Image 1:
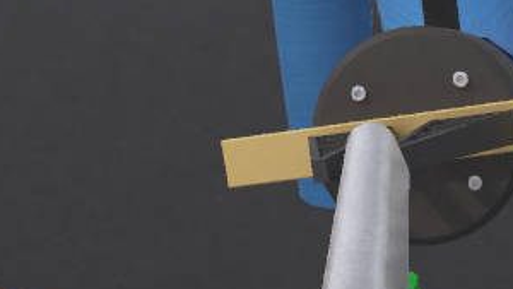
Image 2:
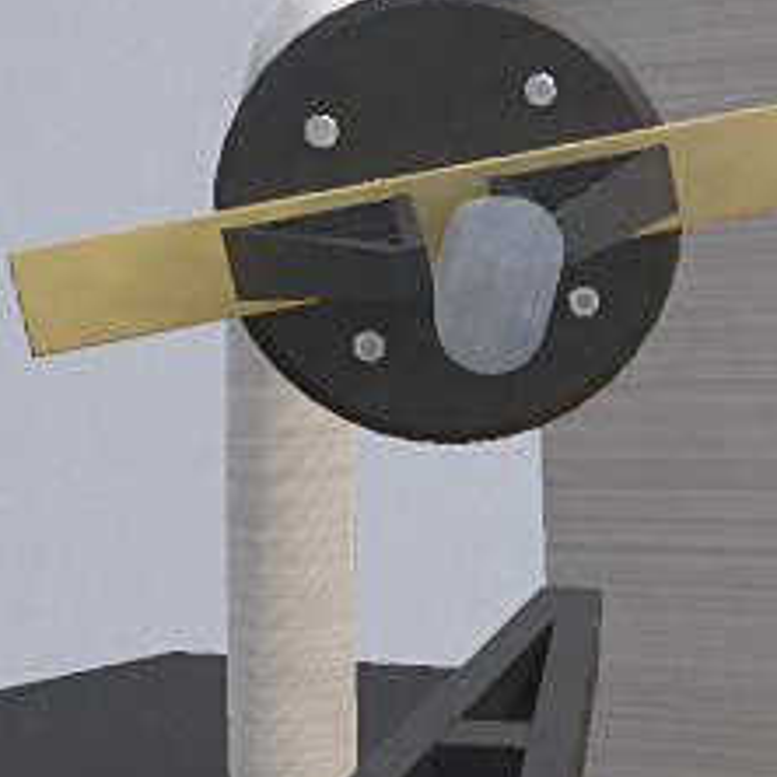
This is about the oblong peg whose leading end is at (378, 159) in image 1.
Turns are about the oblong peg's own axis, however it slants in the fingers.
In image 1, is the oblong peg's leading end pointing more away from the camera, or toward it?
away

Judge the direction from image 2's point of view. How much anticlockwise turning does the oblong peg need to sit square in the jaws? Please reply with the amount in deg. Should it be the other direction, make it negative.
27
